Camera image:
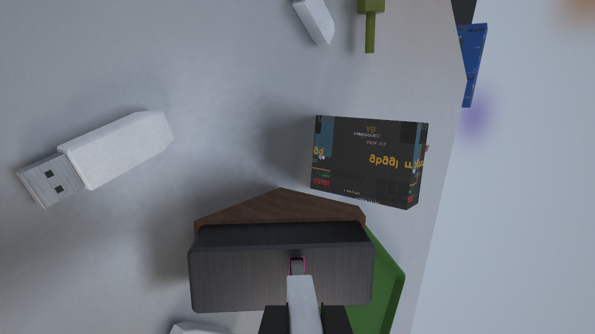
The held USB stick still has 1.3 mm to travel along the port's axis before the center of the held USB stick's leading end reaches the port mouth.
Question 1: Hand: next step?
It's lined up and straight, so push it straight in.

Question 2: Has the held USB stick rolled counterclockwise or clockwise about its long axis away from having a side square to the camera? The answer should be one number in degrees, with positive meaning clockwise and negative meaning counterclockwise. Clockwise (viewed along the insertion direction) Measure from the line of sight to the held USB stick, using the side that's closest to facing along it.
7

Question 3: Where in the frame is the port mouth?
(296, 271)

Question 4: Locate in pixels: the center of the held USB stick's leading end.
(296, 273)

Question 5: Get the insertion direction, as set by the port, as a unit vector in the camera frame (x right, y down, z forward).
[-0.08, -0.25, 0.97]

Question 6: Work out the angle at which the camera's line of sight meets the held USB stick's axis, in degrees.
33

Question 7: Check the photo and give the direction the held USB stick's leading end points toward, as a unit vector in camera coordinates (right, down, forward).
[-0.08, -0.25, 0.96]

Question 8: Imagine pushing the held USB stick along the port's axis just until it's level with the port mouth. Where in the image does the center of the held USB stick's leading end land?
(296, 271)
